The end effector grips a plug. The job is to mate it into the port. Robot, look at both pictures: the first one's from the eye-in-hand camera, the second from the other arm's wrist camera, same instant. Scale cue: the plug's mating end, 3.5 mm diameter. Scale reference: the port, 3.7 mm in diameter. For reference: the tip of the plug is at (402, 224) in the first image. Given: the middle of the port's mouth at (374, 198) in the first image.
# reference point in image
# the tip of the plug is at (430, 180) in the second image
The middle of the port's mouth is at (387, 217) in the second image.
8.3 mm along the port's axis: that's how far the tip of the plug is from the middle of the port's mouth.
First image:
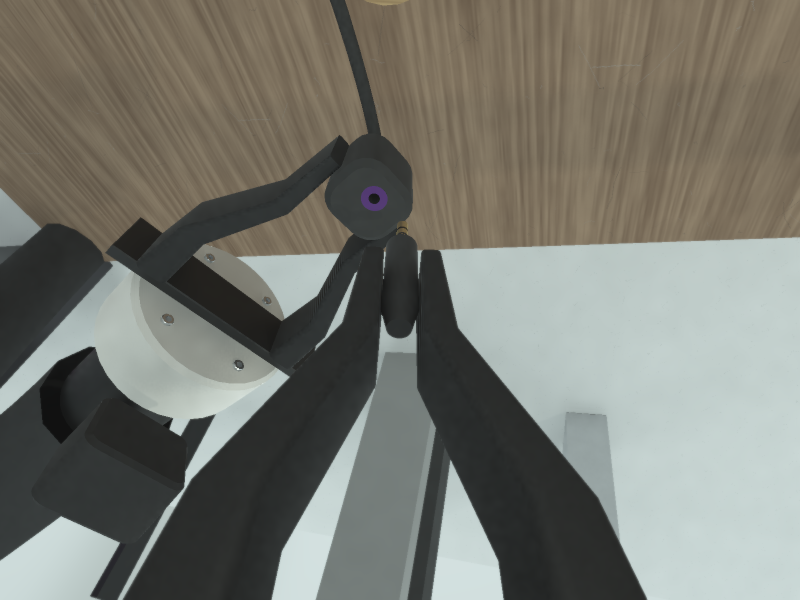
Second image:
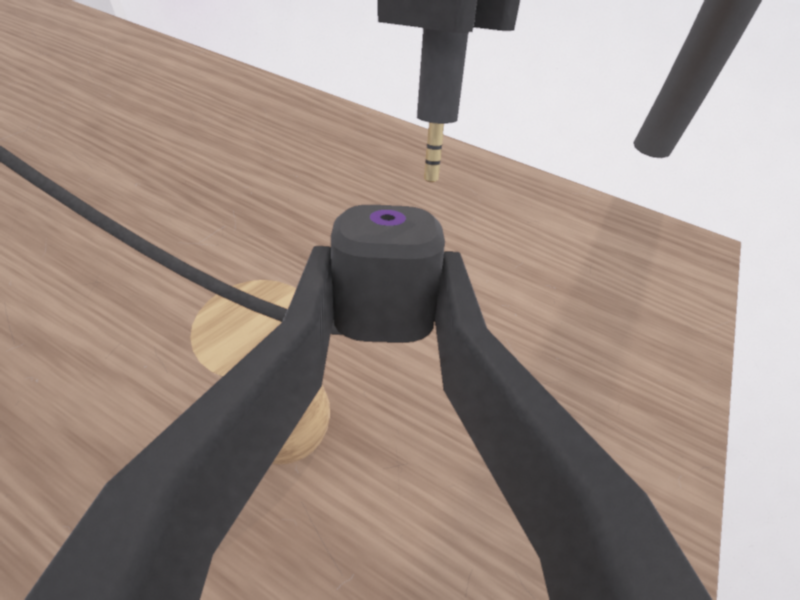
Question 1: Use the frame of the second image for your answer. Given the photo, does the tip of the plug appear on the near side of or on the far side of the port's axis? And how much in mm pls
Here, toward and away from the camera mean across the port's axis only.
far side, 4.3 mm
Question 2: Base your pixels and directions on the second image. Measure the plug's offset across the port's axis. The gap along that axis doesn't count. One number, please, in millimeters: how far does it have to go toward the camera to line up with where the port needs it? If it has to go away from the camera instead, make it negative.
+4.3 mm
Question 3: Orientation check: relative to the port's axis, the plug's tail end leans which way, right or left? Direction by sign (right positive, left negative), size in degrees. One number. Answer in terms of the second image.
0
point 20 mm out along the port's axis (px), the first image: (369, 228)
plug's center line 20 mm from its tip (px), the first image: (401, 259)
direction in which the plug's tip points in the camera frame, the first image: [0.02, -0.61, 0.79]
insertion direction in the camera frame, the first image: [0.02, -0.61, 0.79]
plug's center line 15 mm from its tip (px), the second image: (437, 113)
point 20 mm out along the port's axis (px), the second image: (391, 131)
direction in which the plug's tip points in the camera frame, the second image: [-0.05, 0.81, 0.58]
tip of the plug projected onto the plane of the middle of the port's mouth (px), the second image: (427, 212)
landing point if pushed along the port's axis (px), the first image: (402, 212)
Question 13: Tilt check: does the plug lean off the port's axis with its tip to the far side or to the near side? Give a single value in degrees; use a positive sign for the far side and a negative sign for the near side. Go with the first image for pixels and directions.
0
